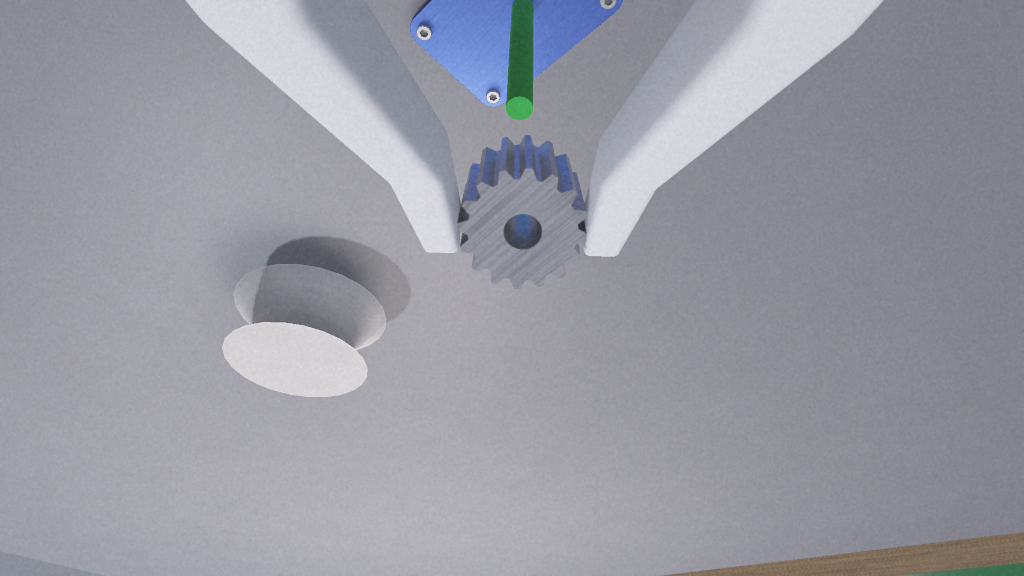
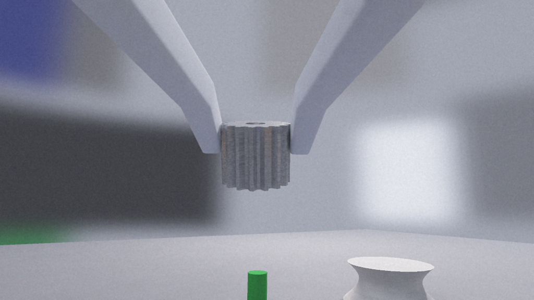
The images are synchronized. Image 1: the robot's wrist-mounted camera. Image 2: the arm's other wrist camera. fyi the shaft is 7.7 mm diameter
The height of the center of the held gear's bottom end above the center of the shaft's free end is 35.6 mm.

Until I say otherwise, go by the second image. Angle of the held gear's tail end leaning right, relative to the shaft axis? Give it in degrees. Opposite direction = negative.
-1.4

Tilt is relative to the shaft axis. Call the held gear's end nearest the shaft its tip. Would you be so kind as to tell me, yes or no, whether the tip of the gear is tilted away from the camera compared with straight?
Yes

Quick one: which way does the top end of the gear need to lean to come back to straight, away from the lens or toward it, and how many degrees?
Away from the lens, 20.6°
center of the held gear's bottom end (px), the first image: [522, 191]
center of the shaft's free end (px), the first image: [519, 108]
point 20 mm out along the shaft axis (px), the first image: [518, 153]
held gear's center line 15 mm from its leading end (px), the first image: [522, 215]
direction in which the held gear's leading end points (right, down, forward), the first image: [0.01, -0.50, 0.86]
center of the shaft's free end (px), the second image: [257, 272]
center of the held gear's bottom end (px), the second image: [256, 180]
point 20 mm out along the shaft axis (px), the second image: [258, 220]
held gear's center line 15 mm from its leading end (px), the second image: [255, 144]
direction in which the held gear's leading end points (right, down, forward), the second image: [0.00, 0.98, 0.18]
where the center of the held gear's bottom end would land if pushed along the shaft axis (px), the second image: [254, 272]
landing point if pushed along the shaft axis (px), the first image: [524, 106]
